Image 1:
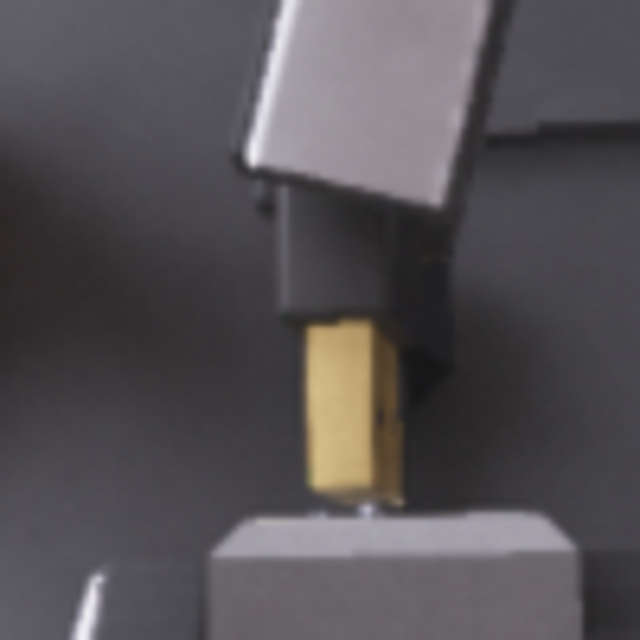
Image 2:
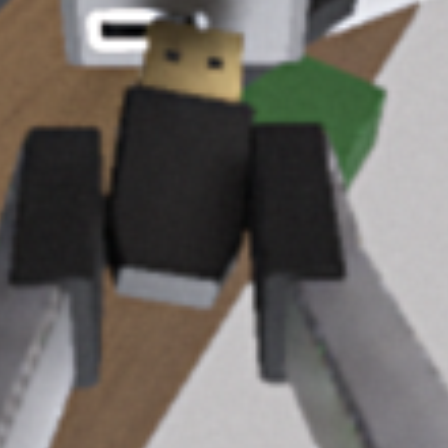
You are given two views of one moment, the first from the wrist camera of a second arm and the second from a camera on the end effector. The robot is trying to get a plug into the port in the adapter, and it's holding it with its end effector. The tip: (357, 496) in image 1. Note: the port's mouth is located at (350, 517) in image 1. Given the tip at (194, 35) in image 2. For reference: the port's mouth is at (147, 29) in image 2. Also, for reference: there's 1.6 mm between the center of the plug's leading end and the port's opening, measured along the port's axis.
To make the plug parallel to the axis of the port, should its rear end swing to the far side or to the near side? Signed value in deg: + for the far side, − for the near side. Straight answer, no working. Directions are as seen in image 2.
0

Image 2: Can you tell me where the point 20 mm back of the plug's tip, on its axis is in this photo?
(180, 168)

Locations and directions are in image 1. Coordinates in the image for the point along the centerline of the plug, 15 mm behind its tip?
(353, 296)

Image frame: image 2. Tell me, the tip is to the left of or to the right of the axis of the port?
Right

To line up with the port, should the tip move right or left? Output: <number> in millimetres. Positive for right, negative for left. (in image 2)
-5.9

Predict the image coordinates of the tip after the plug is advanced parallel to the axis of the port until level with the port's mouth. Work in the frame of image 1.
(358, 518)

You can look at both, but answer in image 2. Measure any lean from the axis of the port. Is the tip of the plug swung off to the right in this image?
Yes.

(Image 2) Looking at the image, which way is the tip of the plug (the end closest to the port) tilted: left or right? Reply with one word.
right

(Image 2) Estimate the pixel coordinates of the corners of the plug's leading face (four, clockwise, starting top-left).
(150, 15), (245, 32), (238, 54), (145, 38)

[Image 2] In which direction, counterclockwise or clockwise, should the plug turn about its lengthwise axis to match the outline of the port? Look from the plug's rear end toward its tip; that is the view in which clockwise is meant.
Counterclockwise

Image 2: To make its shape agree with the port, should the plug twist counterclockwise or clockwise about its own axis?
Counterclockwise

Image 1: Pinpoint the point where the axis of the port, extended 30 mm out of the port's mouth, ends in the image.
(342, 127)

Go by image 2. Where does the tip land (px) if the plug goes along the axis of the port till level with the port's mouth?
(194, 25)

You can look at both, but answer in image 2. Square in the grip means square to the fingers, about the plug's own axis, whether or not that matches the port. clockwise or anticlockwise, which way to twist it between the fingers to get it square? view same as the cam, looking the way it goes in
anticlockwise
